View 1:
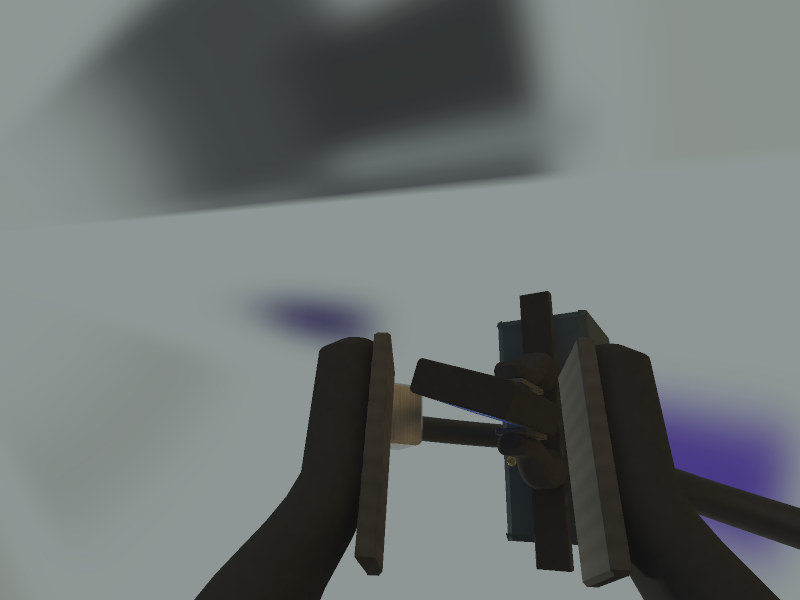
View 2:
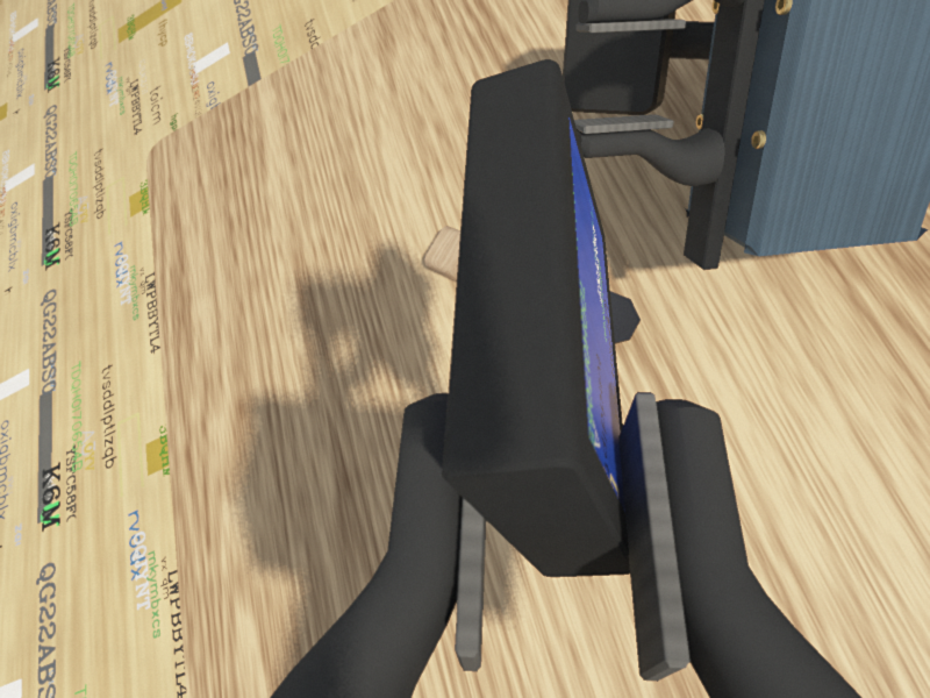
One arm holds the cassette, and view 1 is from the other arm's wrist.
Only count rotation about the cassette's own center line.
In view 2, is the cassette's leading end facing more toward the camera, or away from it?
away
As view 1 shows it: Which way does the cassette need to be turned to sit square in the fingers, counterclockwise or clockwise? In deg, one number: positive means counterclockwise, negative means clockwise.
+18
